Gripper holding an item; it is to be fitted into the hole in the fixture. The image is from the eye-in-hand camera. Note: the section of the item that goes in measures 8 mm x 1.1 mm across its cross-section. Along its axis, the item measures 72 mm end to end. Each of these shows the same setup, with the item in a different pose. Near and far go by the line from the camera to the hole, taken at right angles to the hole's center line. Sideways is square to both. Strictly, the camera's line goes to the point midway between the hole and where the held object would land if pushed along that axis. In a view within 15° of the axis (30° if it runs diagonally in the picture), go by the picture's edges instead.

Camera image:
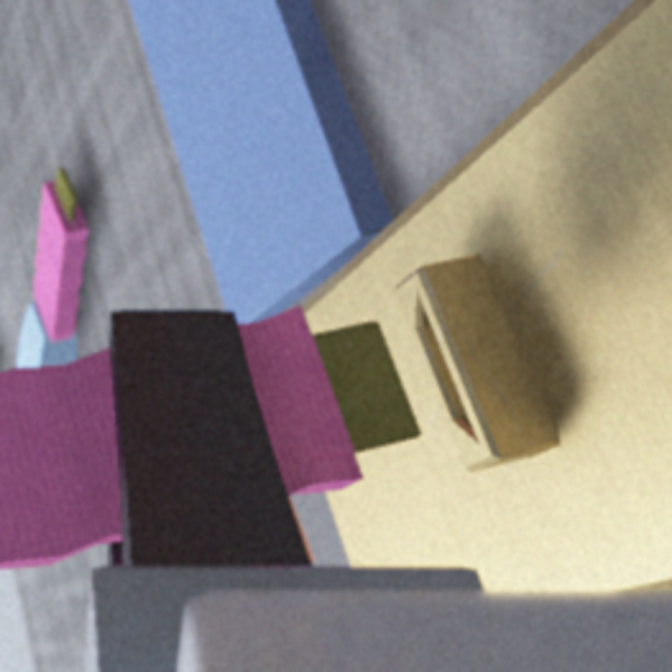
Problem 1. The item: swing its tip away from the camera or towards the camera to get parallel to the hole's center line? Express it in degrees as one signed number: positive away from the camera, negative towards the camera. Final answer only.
0
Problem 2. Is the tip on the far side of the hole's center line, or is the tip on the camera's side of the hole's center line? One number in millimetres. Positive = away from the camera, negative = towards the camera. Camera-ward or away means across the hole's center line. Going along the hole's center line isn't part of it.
-0.1
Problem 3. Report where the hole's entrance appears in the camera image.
(440, 369)
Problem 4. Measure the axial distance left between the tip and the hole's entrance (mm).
3.3 mm

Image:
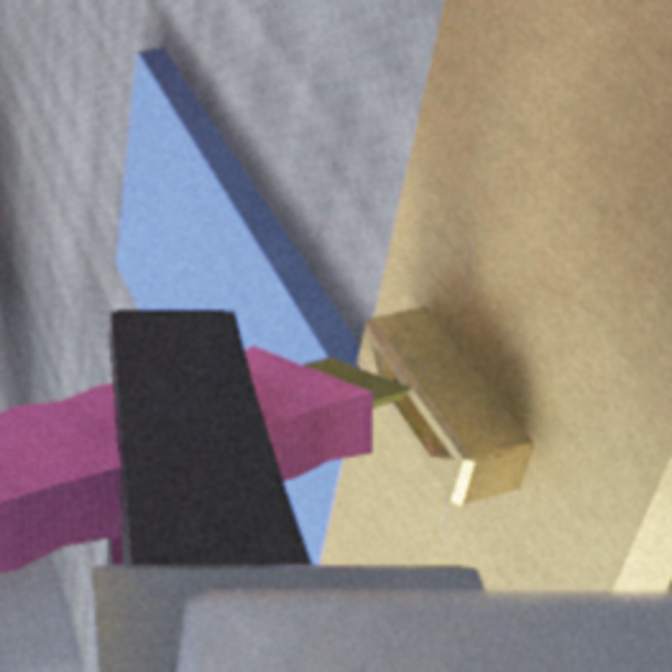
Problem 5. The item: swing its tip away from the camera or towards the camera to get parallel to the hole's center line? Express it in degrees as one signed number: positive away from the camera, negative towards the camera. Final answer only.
-16
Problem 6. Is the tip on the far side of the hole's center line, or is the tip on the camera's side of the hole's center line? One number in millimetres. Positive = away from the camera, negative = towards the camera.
1.6
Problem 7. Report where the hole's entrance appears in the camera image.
(407, 408)
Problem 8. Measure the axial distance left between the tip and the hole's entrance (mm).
1.2 mm

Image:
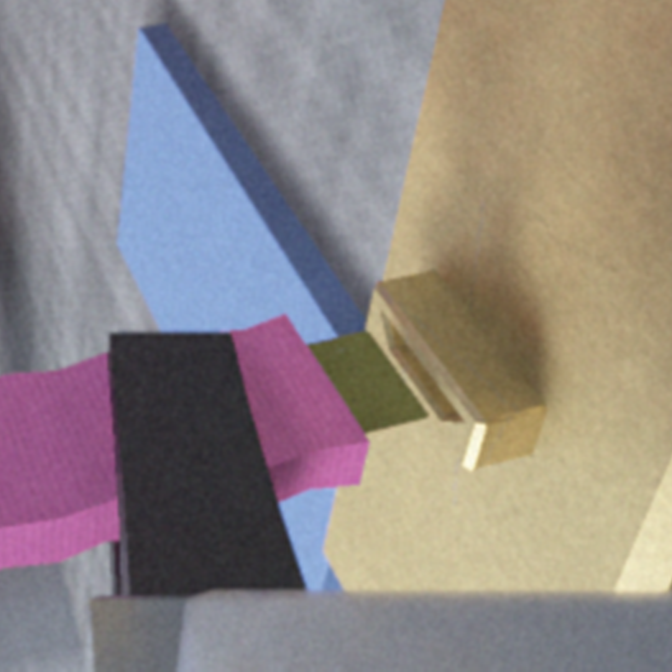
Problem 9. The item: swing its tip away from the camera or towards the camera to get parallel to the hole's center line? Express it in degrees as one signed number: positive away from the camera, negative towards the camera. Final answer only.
0
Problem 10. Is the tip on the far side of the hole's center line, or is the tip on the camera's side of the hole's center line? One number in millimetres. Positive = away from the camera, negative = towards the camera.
0.0
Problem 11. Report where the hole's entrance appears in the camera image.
(417, 373)
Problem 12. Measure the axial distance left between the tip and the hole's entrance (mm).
1.5 mm

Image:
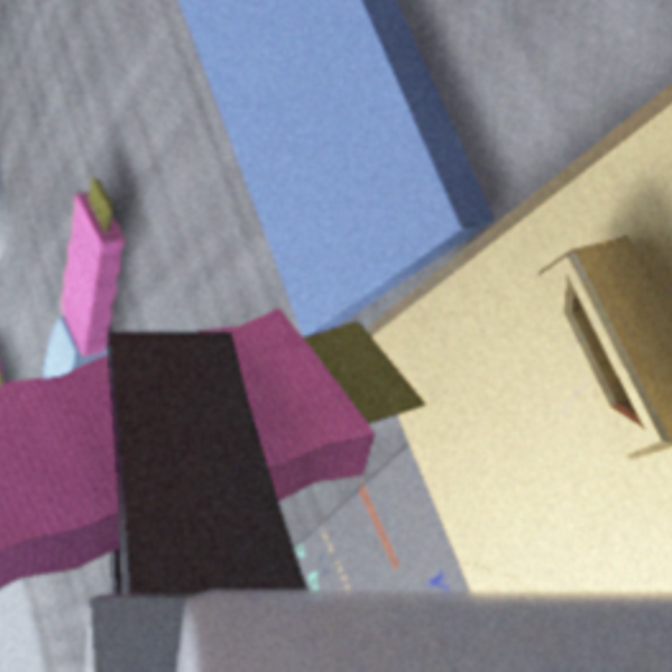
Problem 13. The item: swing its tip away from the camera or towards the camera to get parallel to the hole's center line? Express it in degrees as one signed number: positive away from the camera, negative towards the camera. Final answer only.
-2
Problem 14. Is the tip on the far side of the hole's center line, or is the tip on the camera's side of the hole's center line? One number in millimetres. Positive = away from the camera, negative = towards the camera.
5.0
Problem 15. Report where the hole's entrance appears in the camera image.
(595, 354)
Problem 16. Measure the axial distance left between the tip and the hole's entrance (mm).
11.6 mm

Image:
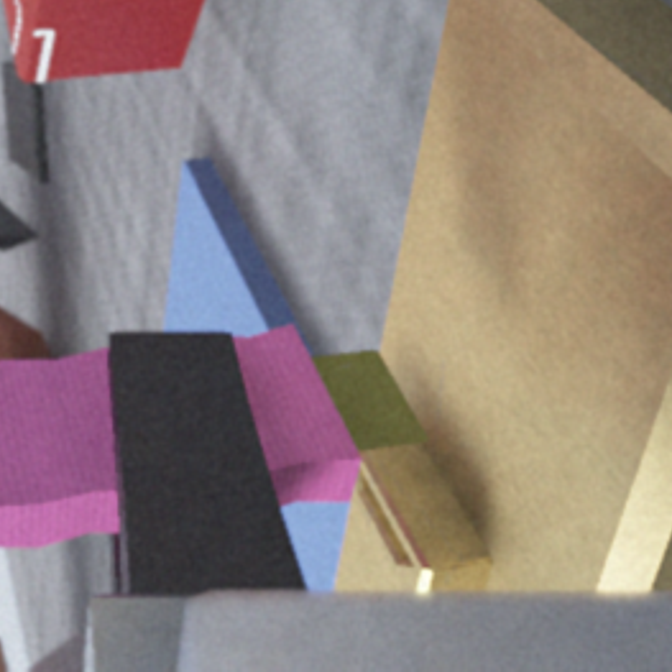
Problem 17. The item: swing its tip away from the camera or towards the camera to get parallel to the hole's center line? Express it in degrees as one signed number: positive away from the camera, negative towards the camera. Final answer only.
0
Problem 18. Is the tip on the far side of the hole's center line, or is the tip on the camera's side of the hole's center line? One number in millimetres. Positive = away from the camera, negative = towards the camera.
-10.6
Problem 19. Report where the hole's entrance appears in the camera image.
(378, 516)
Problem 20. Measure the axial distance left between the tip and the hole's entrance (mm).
1.1 mm

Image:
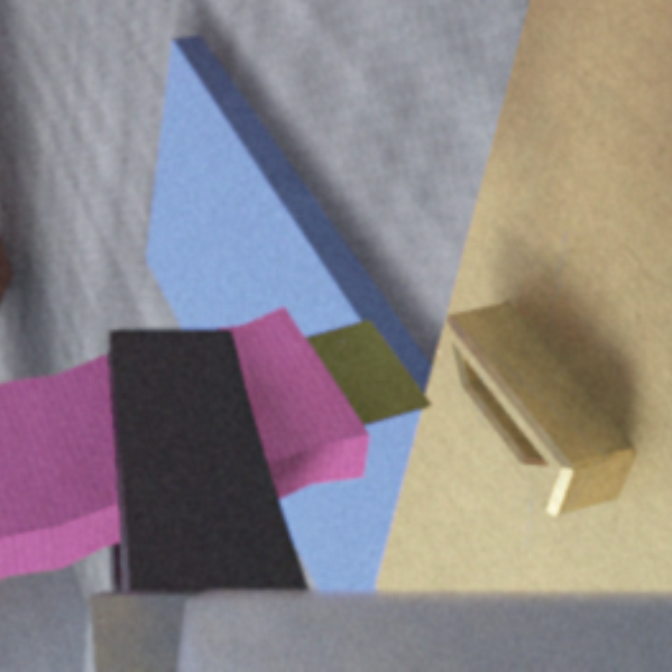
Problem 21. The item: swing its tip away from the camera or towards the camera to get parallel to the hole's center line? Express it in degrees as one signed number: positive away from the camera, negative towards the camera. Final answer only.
3
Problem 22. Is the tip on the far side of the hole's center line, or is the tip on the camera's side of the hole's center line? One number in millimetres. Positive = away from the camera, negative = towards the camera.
3.0
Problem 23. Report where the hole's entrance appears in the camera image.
(494, 411)
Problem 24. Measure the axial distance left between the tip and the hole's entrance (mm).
3.8 mm

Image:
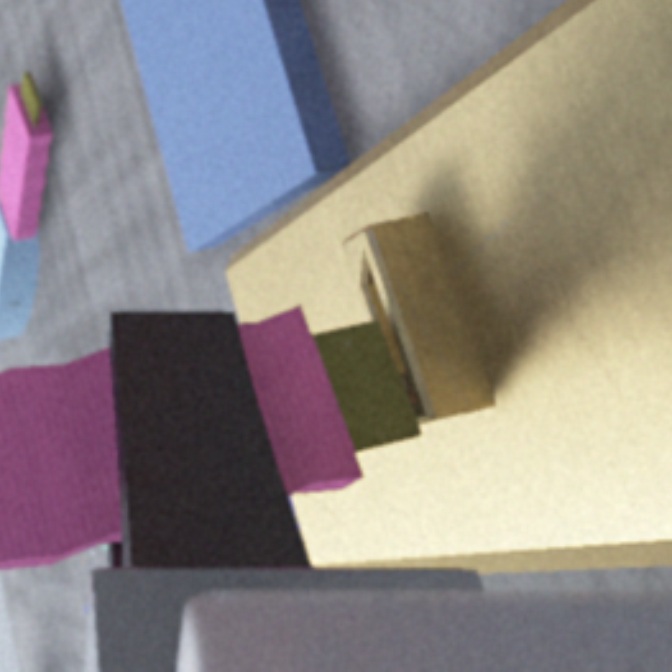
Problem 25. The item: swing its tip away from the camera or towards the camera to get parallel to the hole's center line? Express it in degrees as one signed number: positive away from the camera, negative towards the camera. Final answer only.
0
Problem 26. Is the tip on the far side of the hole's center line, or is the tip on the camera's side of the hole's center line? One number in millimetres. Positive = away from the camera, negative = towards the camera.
-0.2
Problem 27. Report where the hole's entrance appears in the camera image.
(382, 327)
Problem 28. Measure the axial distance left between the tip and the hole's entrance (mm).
0.2 mm

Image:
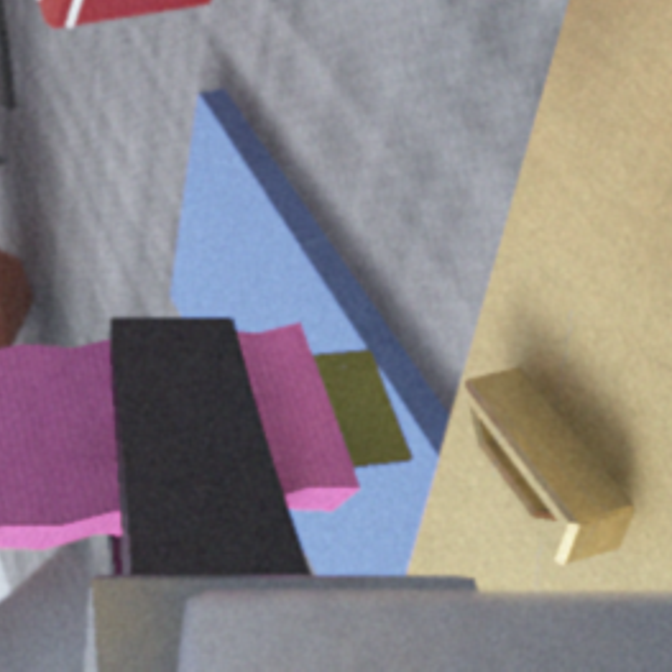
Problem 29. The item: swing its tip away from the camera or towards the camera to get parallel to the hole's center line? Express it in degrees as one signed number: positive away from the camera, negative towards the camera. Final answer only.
-8
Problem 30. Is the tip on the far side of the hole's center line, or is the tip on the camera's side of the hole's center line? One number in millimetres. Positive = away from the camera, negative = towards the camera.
-4.7
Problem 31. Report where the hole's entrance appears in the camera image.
(507, 469)
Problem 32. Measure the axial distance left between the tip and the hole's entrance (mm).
9.5 mm
